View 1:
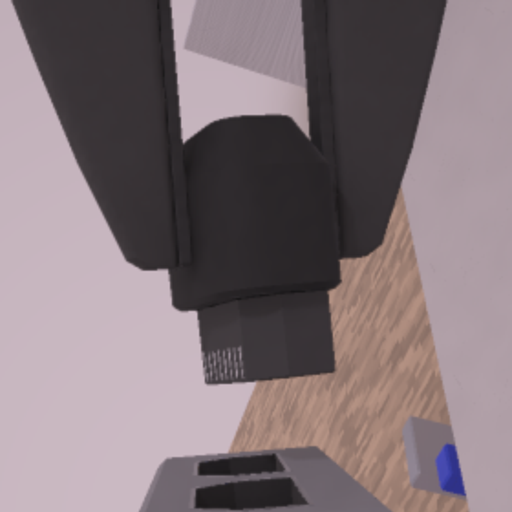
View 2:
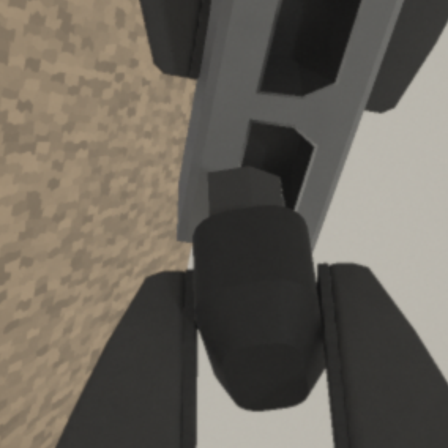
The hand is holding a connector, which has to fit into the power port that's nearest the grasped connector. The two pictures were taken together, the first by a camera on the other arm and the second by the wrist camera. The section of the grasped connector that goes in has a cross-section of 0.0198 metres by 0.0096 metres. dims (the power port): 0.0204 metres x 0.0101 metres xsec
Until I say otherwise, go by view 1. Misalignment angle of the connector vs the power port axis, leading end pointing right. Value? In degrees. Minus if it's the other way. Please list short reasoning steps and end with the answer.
Leading end at (262, 379)
20 mm back along its center line: (244, 206)
If it were straight, that would be at (249, 205)
The difference has a component of 5.7 px left
At about 8.62 px/mm, that's 5.7 / 8.62 = 0.7 mm
Its back end leans asin(0.7 / 20) = 2° that way, so its leading end points right
So: +2

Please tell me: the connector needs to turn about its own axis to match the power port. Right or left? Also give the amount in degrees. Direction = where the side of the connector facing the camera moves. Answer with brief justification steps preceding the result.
Across its leading end, its midline runs from (225, 384) to (299, 375)
Matched to the power port, that would run from (222, 384) to (302, 375)
So it's rolled about 20° right
So: 20° left

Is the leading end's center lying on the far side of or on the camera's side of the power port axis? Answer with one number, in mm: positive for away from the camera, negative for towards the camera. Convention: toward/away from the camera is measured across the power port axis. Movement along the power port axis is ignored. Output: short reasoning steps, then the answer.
View 1: leading end at (262, 379), power port at (239, 465)
View 2: leading end at (253, 214), power port at (271, 177)
Let g be the gap along the axis, d the offset away from view 1's camera, and s the offset to the right in view 1
s ≈ 3.6 mm
In view 1 it looks 10.0 mm out along the axis: 0.99 g + 0.11 d = 10.0
In view 2 it looks 5.2 mm out along the axis: 0.68 g + 0.7 d - 0.21 s = 5.2
Solving: g = 10.3 mm, d = -1.5 mm
So: -1.5

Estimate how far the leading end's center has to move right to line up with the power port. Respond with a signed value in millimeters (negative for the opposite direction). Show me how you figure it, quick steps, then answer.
Leading end at (262, 379), power port at (239, 465)
Gap along the axis ≈ 10.2 mm
Pushed straight in, it lands at (269, 464)
Its miss has a component of 29.8 px right
Scale that way ≈ 8.23 px/mm
Offset = 29.8 / 8.23 = 3.6 mm
So: -3.6

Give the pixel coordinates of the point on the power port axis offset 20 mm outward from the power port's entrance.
(226, 298)

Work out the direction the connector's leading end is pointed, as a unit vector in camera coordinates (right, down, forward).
[0.11, 0.98, 0.16]

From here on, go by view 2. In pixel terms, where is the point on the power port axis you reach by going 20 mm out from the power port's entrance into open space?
(278, 274)

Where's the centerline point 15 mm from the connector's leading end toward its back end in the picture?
(259, 295)

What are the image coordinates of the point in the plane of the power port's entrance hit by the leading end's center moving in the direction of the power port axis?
(250, 167)

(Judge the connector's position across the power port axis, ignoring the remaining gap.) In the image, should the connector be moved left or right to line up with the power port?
Right

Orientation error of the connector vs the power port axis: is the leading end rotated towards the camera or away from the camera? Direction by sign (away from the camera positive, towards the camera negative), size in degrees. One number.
-1
